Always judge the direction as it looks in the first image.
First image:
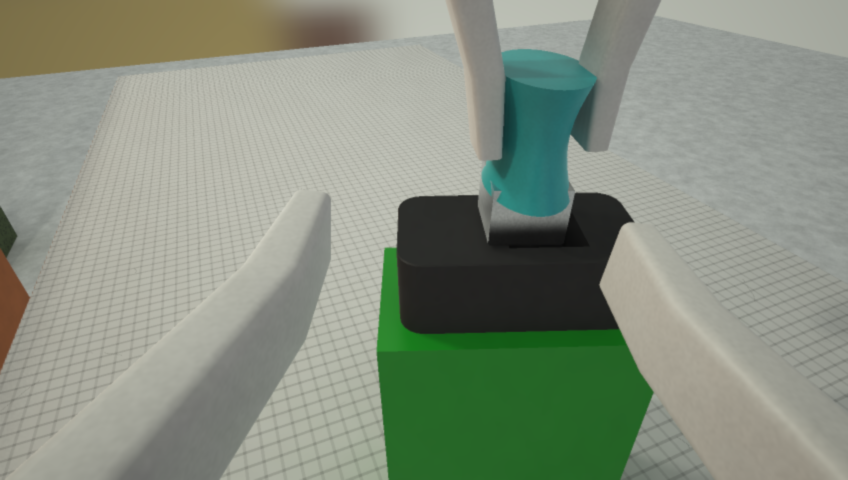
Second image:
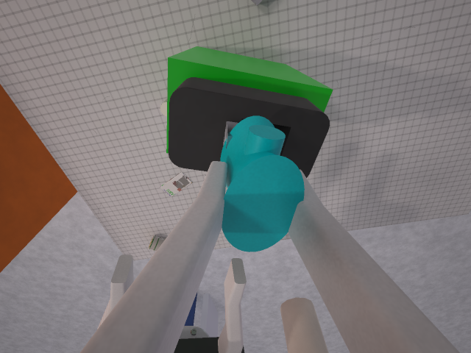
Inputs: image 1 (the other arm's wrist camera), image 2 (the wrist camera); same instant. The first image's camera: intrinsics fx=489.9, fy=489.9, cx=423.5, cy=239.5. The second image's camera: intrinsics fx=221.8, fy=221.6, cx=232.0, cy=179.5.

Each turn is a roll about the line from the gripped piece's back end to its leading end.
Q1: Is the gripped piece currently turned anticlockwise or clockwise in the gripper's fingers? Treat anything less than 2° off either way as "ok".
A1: clockwise

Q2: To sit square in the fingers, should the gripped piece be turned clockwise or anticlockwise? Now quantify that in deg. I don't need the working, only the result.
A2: anticlockwise, 3°
